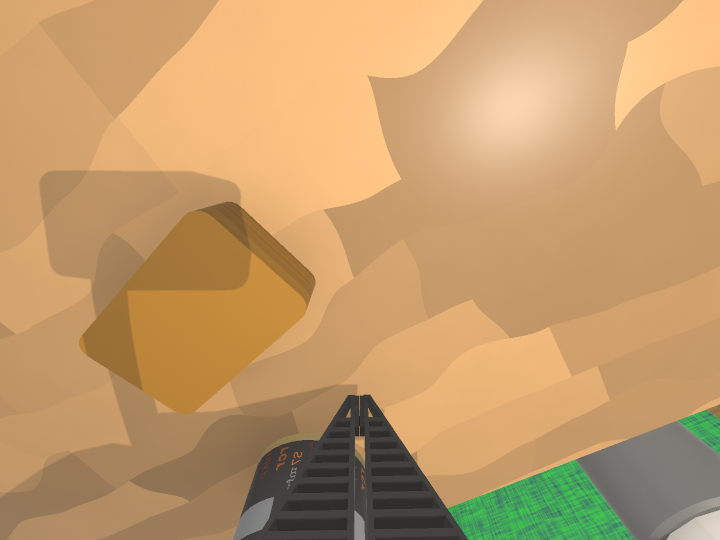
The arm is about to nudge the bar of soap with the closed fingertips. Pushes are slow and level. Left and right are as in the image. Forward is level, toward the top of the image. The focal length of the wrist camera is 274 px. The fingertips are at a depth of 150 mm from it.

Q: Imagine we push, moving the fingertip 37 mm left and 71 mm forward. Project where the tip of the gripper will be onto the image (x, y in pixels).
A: (278, 281)

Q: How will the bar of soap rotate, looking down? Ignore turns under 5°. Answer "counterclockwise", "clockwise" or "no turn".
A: counterclockwise

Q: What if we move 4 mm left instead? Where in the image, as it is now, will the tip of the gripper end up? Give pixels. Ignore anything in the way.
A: (351, 399)

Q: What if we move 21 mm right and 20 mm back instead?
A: (396, 426)
